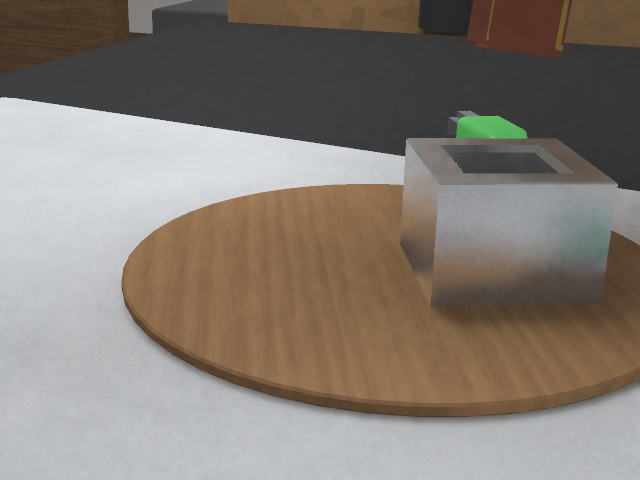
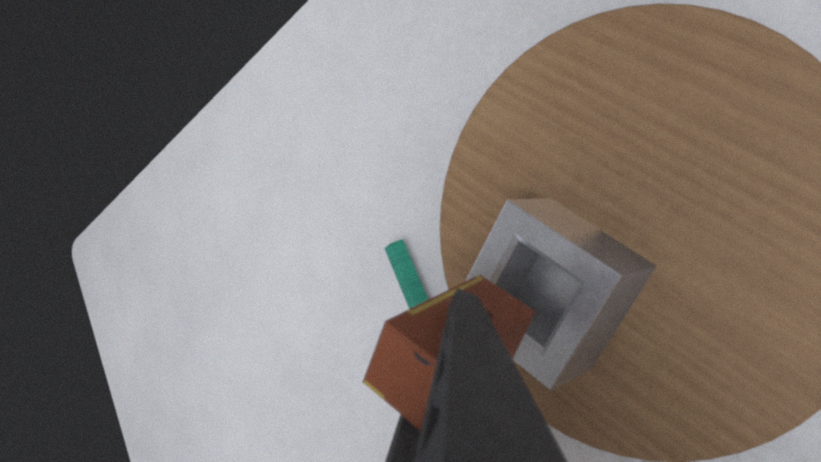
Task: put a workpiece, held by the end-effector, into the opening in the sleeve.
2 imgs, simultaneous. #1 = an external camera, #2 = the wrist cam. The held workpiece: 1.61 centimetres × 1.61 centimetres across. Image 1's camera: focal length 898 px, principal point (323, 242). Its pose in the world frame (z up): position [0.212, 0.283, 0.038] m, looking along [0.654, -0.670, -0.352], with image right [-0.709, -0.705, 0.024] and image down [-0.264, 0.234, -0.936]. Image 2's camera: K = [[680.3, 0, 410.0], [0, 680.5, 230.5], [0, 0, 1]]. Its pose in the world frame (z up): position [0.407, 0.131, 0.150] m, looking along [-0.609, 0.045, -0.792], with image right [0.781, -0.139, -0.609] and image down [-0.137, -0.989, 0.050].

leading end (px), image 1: (511, 51)
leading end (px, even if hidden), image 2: (496, 318)
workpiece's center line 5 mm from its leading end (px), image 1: (516, 27)
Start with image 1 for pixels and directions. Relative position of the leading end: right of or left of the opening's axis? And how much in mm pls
0.6 mm left
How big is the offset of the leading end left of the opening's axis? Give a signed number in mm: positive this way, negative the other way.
0.6
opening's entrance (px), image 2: (528, 293)
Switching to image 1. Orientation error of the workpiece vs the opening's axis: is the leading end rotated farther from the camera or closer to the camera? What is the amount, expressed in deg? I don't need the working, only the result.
7° closer
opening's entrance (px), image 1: (504, 158)
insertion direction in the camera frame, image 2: [0.61, -0.05, 0.79]
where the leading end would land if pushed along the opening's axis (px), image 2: (540, 305)
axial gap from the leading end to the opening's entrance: 22.7 mm
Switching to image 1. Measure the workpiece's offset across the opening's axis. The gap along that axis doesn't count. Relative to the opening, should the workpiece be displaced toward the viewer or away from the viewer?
Toward the viewer
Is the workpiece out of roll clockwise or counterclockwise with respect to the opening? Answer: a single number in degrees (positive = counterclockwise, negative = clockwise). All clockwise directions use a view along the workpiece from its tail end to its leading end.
1
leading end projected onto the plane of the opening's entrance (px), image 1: (501, 153)
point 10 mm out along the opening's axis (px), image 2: (510, 298)
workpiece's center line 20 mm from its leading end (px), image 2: (451, 346)
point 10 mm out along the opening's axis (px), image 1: (508, 113)
